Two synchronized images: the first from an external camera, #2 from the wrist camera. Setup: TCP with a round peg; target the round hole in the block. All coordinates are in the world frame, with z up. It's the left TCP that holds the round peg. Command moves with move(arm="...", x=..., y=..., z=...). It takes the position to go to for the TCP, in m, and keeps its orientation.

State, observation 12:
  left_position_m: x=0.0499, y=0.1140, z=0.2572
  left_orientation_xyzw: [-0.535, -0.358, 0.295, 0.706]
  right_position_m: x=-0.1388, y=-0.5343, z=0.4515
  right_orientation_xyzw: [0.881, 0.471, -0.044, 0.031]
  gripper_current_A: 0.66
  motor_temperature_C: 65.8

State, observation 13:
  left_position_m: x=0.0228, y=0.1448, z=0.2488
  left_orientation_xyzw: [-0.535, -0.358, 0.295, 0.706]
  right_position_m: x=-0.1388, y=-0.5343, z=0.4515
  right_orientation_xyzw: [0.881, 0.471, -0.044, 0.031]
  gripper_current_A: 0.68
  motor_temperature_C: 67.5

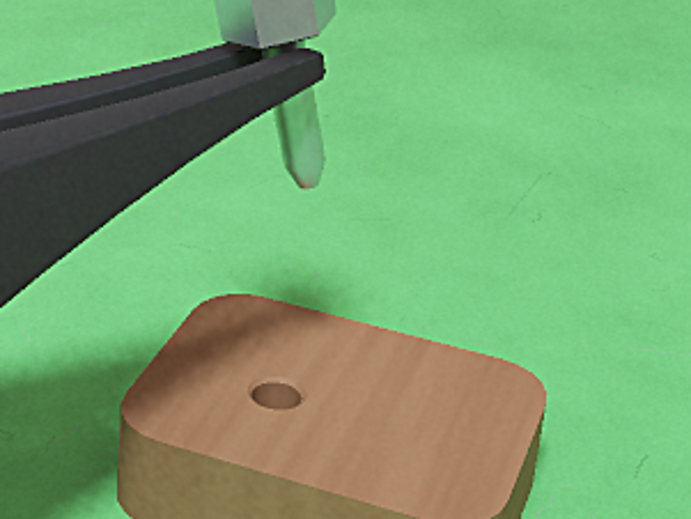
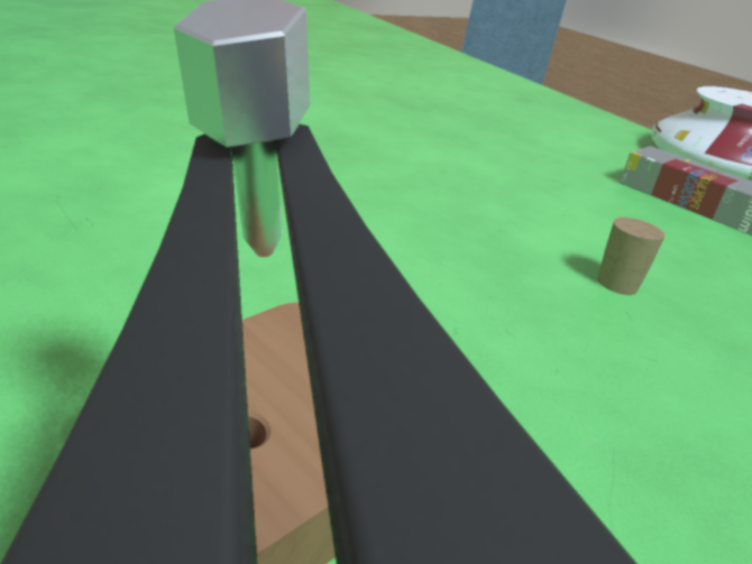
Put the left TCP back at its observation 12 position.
move(arm="left", x=0.0499, y=0.1140, z=0.2572)

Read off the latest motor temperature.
67.5 C

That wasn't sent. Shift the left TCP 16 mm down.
move(arm="left", x=0.0228, y=0.1448, z=0.2328)
